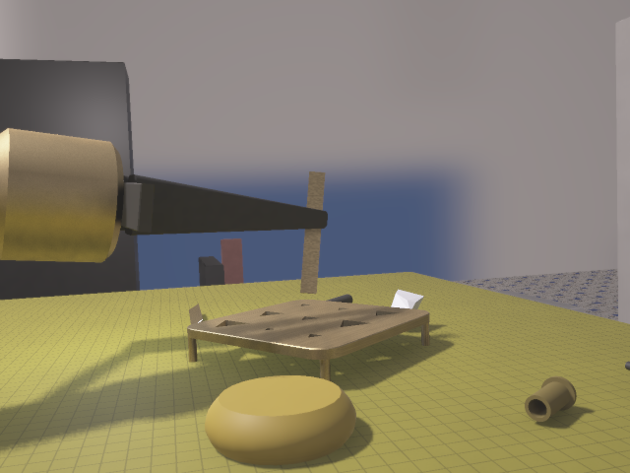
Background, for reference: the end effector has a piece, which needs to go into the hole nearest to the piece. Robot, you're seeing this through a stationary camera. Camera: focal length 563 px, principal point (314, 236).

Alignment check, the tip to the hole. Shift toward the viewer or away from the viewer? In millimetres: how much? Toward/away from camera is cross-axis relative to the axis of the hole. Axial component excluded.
Can't tell exactly from this view: probably between 10 mm toward and 3 mm away. A closer look or another angle would help.

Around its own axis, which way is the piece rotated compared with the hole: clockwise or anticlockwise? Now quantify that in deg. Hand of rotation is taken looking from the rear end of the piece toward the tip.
Unclear from this view: probably between 45 degrees clockwise and 15 degrees clockwise. I'd look again from closer, or from another side.

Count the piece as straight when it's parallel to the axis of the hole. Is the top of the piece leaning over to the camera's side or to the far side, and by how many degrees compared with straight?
To the far side, 8 degrees.

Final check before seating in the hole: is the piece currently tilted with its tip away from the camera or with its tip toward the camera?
It is tilted with its tip 8° toward the camera.

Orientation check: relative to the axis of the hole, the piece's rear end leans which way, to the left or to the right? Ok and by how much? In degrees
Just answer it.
6 degrees right

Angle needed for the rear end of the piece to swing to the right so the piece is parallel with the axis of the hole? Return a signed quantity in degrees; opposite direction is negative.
-6

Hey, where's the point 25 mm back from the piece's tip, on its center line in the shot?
(311, 252)

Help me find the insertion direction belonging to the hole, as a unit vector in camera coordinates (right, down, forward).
[0.04, 1.00, 0.05]

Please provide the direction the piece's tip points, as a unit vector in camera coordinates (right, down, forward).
[-0.07, 0.99, -0.09]

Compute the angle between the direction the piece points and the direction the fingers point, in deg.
93

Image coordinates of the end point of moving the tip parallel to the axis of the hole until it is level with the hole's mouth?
(309, 318)
